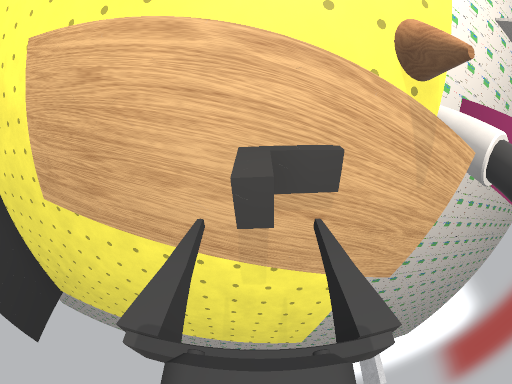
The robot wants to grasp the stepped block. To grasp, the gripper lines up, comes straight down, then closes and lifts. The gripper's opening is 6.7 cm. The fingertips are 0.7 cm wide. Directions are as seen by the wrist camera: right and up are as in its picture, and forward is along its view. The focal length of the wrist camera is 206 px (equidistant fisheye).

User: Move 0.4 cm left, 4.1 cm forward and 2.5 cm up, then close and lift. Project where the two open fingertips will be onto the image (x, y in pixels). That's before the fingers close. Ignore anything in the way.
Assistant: (211, 184) and (295, 184)

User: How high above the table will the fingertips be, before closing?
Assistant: 3.0 cm

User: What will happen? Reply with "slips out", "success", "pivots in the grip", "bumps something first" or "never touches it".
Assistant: success
